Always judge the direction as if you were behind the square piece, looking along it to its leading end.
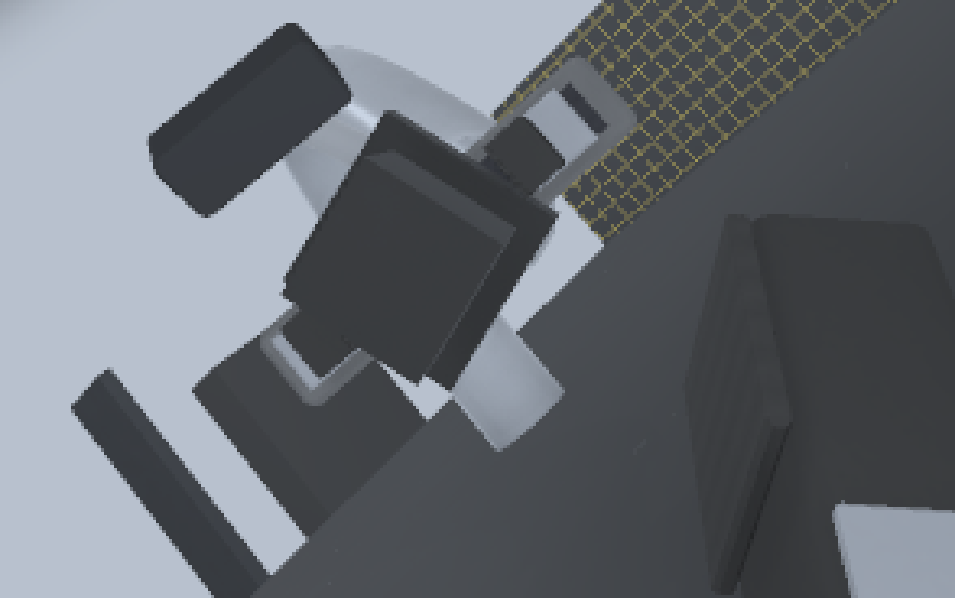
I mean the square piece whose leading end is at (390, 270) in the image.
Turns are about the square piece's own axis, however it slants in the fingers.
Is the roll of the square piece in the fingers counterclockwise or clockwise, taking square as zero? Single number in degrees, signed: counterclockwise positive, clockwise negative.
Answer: -16.7

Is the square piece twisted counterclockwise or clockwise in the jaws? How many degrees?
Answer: clockwise, 16.7 degrees

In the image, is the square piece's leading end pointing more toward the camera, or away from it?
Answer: toward
